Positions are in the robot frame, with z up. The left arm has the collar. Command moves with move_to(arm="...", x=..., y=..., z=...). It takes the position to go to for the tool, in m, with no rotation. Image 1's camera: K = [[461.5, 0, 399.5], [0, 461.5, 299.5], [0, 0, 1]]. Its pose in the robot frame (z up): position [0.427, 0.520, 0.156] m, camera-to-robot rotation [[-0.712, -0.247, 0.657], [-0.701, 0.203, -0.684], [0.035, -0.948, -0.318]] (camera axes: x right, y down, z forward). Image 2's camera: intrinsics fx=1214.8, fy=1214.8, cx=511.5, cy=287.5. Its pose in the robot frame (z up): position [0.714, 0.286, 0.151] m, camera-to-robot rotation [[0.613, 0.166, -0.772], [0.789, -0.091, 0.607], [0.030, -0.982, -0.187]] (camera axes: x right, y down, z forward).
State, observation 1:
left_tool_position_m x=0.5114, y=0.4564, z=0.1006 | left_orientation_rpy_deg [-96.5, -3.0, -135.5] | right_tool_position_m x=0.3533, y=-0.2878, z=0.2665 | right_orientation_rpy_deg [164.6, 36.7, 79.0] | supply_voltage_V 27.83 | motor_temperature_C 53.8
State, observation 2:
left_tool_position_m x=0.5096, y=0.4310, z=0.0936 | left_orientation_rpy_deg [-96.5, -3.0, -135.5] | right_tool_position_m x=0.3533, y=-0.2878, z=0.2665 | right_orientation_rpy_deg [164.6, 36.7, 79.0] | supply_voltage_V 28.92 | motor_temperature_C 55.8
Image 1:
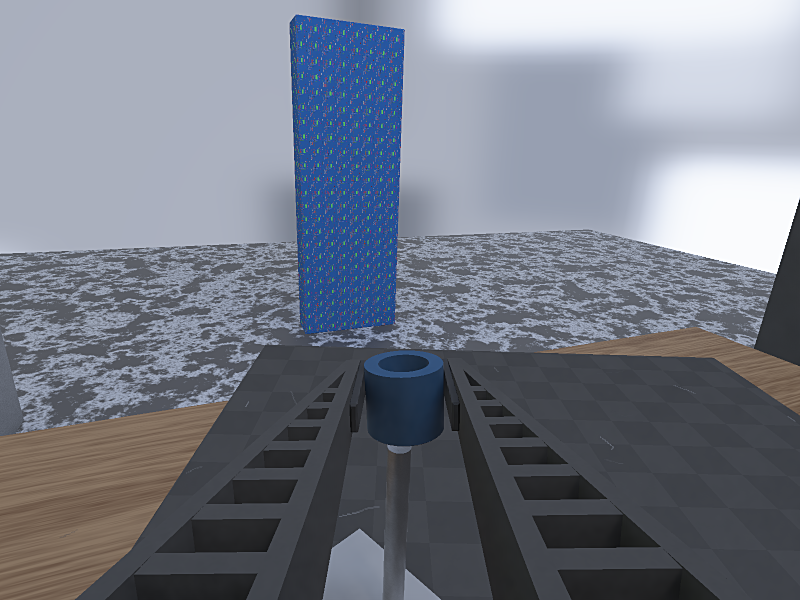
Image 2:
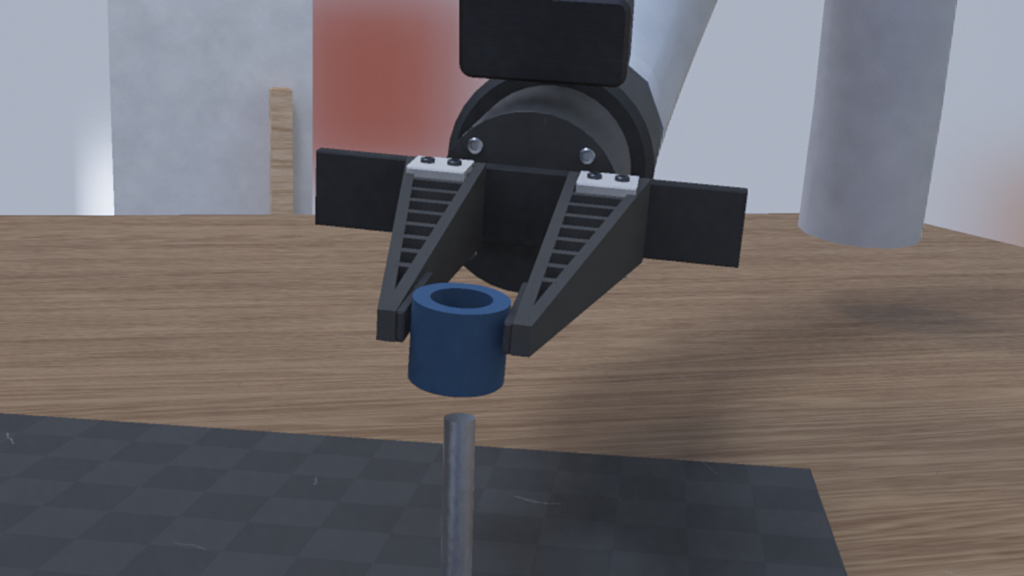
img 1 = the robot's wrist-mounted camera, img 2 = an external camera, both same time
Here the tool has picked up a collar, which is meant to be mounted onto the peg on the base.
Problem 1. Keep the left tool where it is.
move_to(arm="left", x=0.5096, y=0.4310, z=0.0936)

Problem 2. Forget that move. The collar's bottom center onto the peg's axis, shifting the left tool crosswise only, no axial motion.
move_to(arm="left", x=0.5124, y=0.4303, z=0.0936)

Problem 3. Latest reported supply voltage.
28.92 V
